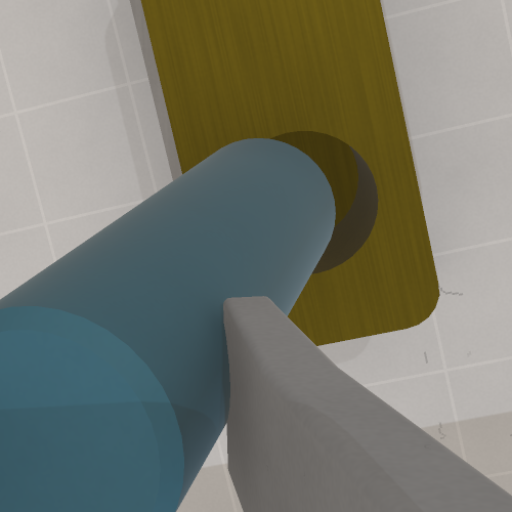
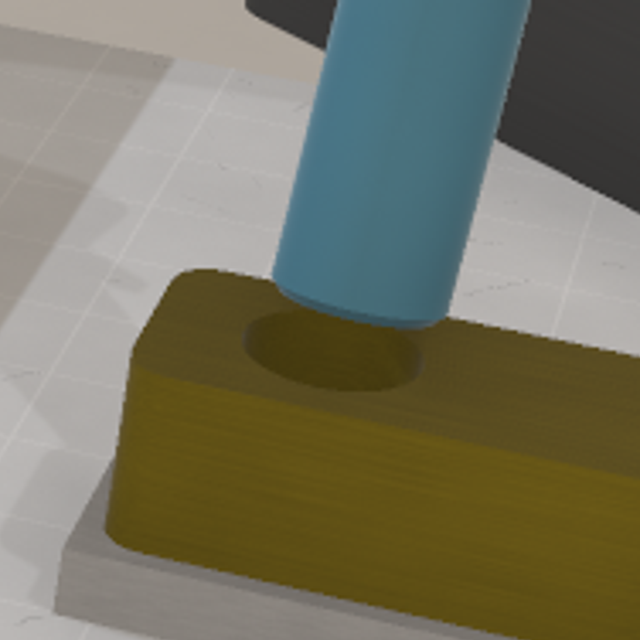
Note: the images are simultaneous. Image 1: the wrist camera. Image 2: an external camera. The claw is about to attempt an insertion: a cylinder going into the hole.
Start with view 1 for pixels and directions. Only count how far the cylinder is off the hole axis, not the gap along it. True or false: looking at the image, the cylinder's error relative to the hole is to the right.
False
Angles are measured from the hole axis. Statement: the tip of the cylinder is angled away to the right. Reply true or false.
true
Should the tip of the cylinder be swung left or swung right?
It should be swung left.
